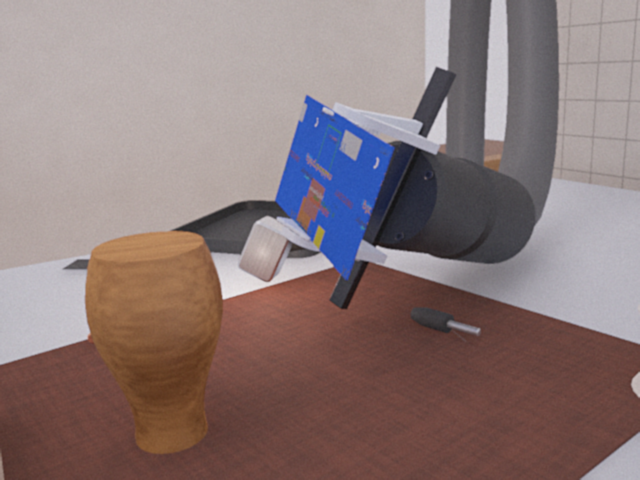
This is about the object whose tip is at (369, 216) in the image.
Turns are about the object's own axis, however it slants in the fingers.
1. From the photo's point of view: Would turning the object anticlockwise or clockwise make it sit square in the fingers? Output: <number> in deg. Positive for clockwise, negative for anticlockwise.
7
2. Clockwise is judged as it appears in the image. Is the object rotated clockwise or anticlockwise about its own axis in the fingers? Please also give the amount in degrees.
7° anticlockwise
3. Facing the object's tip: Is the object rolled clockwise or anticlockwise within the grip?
anticlockwise
